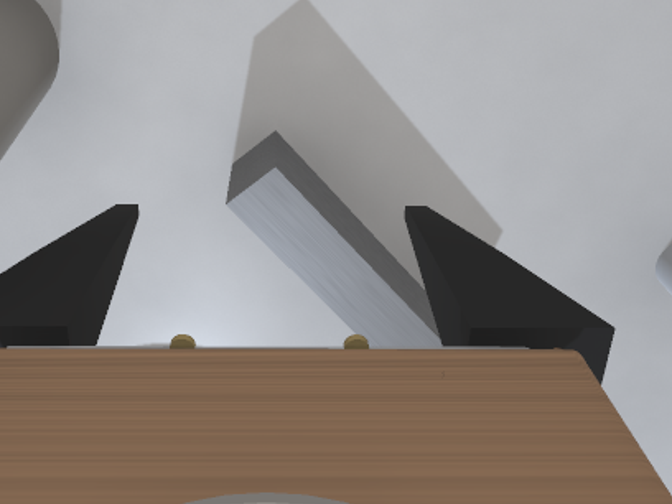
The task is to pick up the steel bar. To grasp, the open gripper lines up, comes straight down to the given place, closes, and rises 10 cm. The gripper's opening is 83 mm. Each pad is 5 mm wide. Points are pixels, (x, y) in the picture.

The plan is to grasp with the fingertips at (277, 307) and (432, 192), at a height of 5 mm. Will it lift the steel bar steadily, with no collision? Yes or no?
Yes
